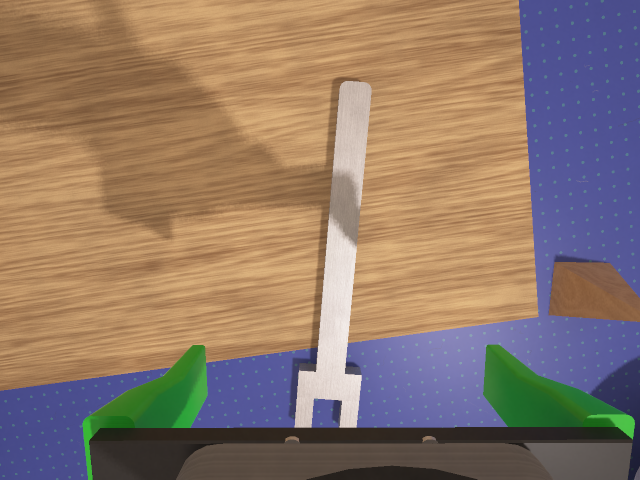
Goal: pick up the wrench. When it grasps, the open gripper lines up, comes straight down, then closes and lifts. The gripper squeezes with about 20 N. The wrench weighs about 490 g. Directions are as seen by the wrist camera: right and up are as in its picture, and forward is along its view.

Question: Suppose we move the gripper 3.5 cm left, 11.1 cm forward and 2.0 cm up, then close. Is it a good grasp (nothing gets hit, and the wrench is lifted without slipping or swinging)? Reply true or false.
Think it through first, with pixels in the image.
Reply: Open fingertips: (202, 286) and (363, 285)
Their height above the table: 0.6 cm
Way in: clear.
The fingers overlap it by 0.6 cm from their tips.
Width at the pads: 1.9 cm
Once gripped, the pads press on it head-on.
Weight: about 490 g
Center of mass: (337, 283), 0.2 cm horizontally from the middle of where it's gripped
The pads can hold that.
Answer: true

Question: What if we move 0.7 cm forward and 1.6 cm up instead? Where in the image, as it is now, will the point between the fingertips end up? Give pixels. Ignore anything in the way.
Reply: (344, 326)

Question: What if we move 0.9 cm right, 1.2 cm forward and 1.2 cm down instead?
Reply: (364, 390)

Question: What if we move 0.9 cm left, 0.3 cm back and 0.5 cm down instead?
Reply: (323, 387)

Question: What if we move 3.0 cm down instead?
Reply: (345, 448)
